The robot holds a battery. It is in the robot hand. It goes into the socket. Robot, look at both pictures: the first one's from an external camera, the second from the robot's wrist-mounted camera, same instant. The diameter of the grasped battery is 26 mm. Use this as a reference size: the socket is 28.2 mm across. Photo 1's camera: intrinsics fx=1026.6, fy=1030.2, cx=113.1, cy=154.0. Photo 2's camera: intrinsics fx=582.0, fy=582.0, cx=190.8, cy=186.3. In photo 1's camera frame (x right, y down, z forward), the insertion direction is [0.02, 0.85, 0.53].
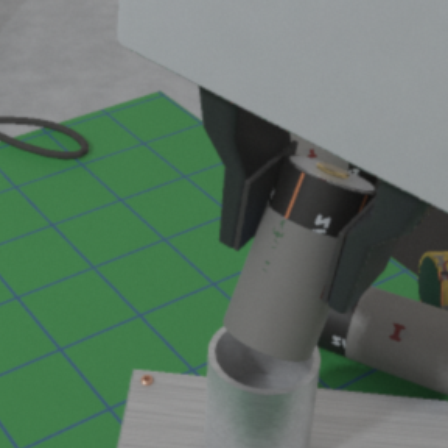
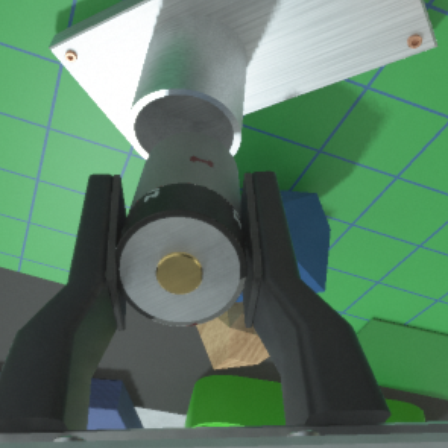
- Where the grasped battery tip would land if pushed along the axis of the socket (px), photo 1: [264, 368]
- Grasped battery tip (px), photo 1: [266, 338]
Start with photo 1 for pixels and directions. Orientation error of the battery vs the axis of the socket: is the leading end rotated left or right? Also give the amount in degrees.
16° left
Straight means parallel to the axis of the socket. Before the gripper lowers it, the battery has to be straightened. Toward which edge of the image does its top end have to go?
Left
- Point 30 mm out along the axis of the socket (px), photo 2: [168, 217]
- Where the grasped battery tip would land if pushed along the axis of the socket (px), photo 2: [195, 147]
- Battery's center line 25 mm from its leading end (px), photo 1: [298, 257]
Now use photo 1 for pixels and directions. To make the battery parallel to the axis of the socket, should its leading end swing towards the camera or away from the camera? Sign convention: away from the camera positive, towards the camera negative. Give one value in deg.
21
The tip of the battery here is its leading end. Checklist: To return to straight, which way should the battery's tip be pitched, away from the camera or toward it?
The tip should be pitched 21° away from the camera.
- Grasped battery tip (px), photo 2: [190, 177]
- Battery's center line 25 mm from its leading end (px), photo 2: [186, 216]
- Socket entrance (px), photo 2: [183, 134]
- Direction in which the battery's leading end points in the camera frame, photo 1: [-0.31, 0.92, 0.23]
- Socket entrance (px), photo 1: [263, 354]
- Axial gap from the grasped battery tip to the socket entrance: 11.4 mm
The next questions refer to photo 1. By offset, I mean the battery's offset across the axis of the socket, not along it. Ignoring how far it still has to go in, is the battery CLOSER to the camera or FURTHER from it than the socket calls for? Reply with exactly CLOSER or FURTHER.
CLOSER
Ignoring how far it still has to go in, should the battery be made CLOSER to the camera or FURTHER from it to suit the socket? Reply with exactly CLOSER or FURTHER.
FURTHER
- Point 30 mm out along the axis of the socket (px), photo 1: [270, 272]
